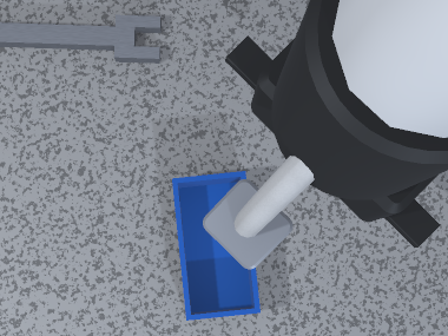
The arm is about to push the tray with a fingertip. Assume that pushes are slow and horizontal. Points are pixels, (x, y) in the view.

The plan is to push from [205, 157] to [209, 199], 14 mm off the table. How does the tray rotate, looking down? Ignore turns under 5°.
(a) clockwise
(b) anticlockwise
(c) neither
c
